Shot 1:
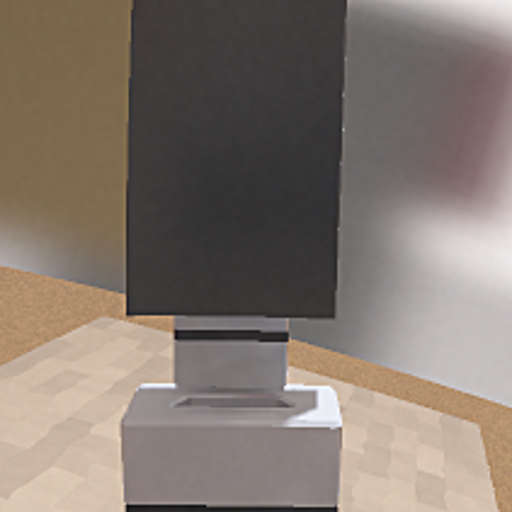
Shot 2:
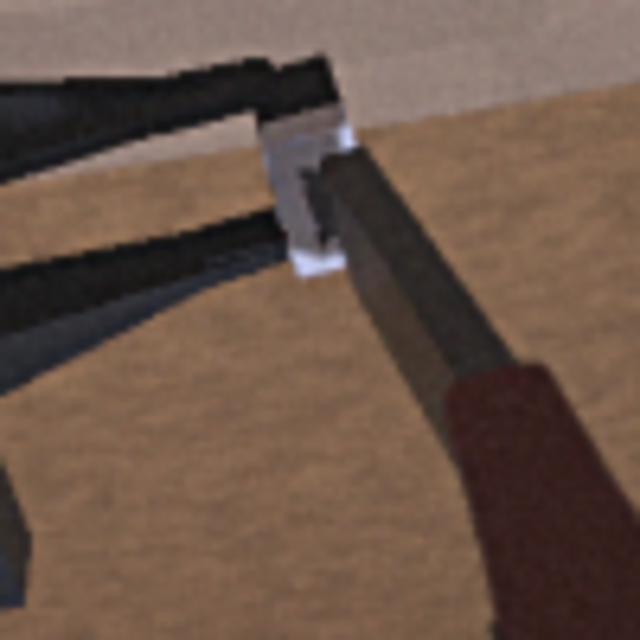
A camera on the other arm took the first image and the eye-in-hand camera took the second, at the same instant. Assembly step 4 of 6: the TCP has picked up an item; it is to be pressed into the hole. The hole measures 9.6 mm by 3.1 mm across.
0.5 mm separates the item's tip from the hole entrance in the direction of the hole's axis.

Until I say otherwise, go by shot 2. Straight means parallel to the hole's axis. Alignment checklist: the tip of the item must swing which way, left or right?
right
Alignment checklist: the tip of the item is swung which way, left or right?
left
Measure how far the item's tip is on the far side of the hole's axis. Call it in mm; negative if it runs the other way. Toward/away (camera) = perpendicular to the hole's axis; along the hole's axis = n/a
-0.4
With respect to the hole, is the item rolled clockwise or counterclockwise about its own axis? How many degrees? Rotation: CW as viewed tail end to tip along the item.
clockwise, 1 degree
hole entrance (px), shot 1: [233, 400]
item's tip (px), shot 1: [230, 385]
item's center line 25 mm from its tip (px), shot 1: [237, 82]
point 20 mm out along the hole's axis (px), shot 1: [235, 147]
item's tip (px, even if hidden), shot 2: [345, 197]
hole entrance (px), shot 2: [323, 204]
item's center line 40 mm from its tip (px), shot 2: [450, 362]
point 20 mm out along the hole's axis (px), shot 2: [343, 285]
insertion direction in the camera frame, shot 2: [0.02, -0.28, 0.96]
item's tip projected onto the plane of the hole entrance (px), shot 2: [344, 195]
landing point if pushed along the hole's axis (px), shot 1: [230, 391]
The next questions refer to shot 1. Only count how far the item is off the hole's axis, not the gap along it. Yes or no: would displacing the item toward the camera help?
Yes
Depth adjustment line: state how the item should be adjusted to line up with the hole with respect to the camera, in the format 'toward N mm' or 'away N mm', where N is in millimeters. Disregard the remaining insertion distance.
toward 2.5 mm
